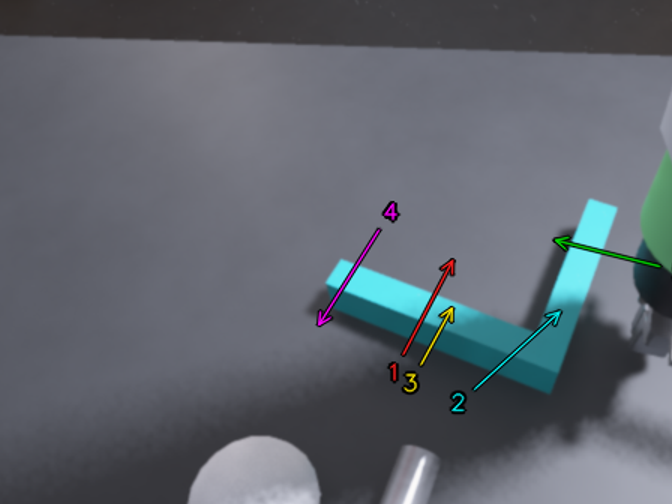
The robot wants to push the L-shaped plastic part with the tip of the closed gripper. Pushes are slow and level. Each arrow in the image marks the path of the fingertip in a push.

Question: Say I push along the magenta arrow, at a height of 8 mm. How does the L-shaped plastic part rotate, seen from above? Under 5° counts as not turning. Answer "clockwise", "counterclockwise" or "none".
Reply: counterclockwise
